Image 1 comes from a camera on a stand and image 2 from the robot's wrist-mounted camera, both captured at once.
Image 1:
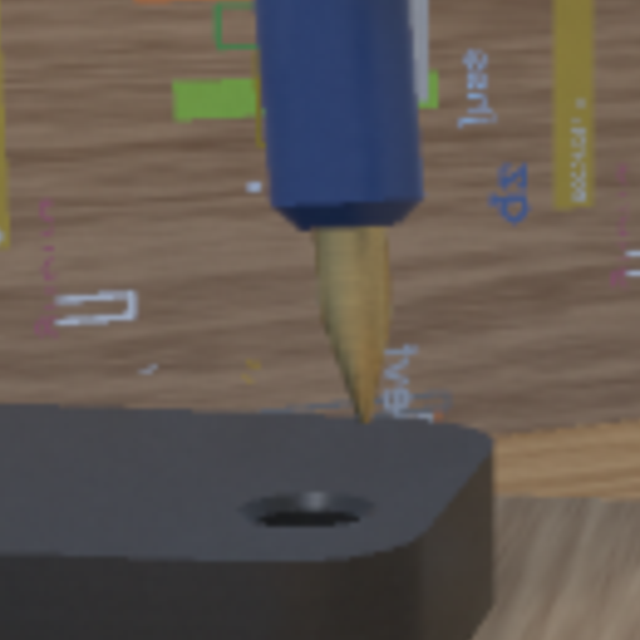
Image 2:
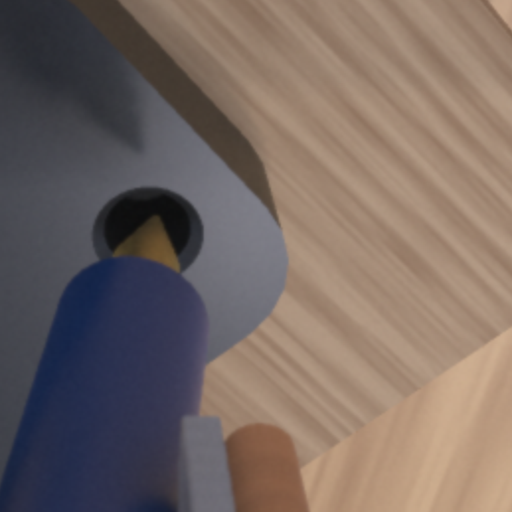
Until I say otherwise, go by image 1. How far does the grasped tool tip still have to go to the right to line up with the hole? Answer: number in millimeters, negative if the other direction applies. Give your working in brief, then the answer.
Tip at (364, 422), hole at (306, 509)
Gap along the axis ≈ 6.3 mm
Pushed straight in, it lands at (366, 499)
Its miss has a component of 59.5 px to the right
Scale that way ≈ 12.86 px/mm
Offset = 59.5 / 12.86 = 4.6 mm
Answer: -4.6

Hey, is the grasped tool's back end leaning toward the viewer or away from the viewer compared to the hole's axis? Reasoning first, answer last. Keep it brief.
If it were straight, the grasped tool would be seen about 77° from end-on
It's seen about 86° from end-on
Its back end leans 86 - 77 = 9° away from the viewer, so its tip points toward the viewer
Answer: Away

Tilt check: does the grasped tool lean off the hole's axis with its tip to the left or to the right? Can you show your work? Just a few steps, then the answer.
Tip at (364, 422)
30 mm back along its center line: (335, 46)
If it were straight, that would be at (357, 47)
The difference has a component of 21.7 px to the left
At about 13.09 px/mm, that's 21.7 / 13.09 = 1.7 mm
Its back end leans asin(1.7 / 30) = 3° that way, so its tip points to the right
Answer: Right

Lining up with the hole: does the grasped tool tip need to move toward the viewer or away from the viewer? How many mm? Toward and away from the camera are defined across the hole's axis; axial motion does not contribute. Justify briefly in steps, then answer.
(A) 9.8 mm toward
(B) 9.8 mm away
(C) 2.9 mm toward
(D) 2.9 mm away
Image 1: tip at (364, 422), hole at (306, 509)
Image 2: tip at (155, 219), hole at (147, 235)
Let g be the gap along the axis, d the offset away from image 1's camera, and s the offset to the right in image 1
s ≈ 4.6 mm
In image 1 it looks 6.9 mm out along the axis: 0.97 g + 0.26 d = 6.9
In image 2 it looks 0.8 mm across the axis (right is positive): -0.76 d + 0.65 s = 0.8
Solving: g = 6.3 mm, d = 2.9 mm
Answer: C

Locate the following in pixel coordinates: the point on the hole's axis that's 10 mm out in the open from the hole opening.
(304, 387)

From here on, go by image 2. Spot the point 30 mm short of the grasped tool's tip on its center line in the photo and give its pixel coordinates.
(111, 419)

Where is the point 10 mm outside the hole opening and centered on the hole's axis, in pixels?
(153, 294)

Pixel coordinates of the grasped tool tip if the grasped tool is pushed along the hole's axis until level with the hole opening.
(151, 185)
